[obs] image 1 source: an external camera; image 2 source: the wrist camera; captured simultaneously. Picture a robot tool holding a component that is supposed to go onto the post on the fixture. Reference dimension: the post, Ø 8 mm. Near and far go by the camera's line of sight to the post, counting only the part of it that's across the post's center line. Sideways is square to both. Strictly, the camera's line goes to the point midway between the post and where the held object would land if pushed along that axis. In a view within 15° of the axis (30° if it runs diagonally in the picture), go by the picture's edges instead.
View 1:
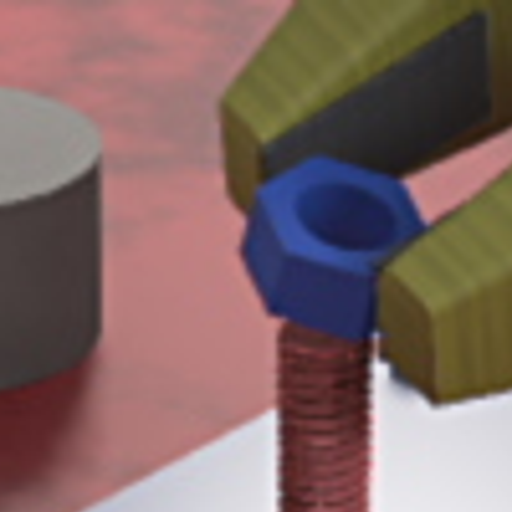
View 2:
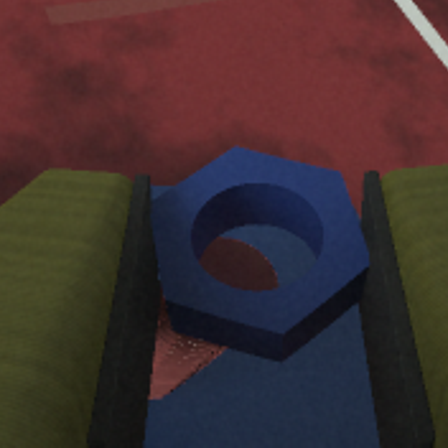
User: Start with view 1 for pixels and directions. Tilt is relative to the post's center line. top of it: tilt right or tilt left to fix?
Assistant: left

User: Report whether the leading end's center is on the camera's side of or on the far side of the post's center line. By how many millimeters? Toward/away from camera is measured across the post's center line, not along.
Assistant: 1.2 mm to the far side

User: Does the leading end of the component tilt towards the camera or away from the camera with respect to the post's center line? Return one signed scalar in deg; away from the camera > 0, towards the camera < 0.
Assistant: 15

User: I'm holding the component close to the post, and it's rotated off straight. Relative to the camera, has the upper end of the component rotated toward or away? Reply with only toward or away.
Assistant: toward
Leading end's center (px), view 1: (325, 282)
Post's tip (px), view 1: (324, 330)
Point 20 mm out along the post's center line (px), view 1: (325, 94)
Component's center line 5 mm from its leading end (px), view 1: (340, 234)
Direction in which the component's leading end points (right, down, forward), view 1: [-0.21, 0.65, 0.73]
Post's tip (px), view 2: (229, 279)
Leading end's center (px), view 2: (257, 273)
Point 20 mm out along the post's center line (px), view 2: (342, 156)
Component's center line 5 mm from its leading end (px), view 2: (257, 246)
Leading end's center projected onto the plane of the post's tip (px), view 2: (240, 290)
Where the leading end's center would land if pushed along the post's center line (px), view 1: (325, 324)
